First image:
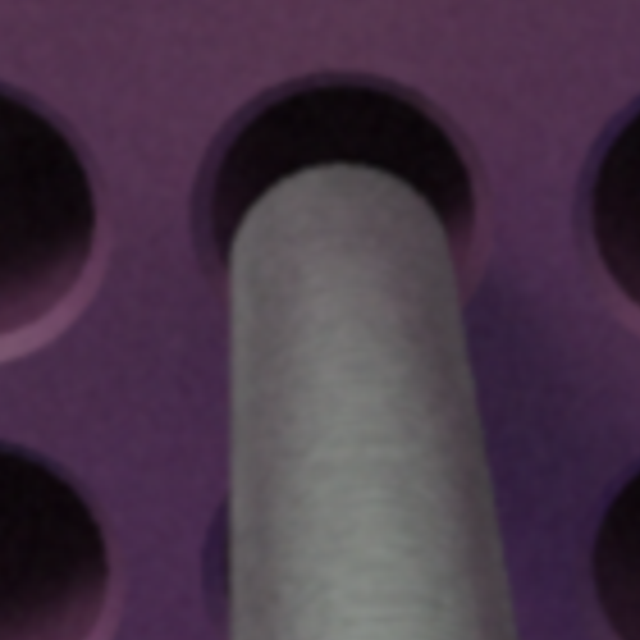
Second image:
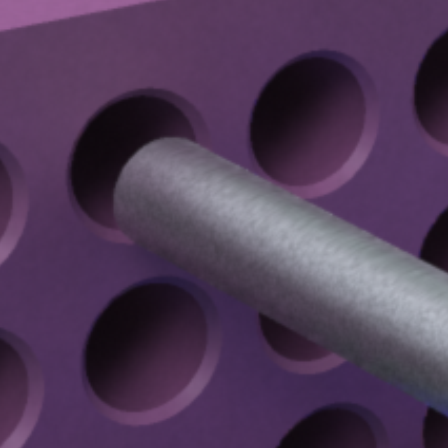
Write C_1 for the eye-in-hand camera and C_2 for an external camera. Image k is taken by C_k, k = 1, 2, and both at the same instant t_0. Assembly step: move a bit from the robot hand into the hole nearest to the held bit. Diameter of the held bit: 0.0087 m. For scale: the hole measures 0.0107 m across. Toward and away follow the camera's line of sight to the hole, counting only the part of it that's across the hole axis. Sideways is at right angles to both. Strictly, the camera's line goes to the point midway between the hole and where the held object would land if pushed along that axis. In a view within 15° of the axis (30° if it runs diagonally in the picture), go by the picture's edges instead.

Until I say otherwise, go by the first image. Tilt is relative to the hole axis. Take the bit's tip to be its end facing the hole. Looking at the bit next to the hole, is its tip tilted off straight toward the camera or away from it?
Its tip is tilted off toward the camera.

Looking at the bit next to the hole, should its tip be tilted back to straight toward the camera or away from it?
Its tip should be tilted back away from the camera.

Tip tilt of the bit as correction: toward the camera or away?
As correction, the tip should be tilted 2° away from the camera.

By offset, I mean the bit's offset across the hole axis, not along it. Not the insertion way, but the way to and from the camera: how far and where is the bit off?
1.1 mm too far from the camera

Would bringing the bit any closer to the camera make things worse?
No

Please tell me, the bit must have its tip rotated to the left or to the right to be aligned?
To the right.

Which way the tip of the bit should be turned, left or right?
It should be turned to the right.

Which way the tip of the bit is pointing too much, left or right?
It points too much to the left.
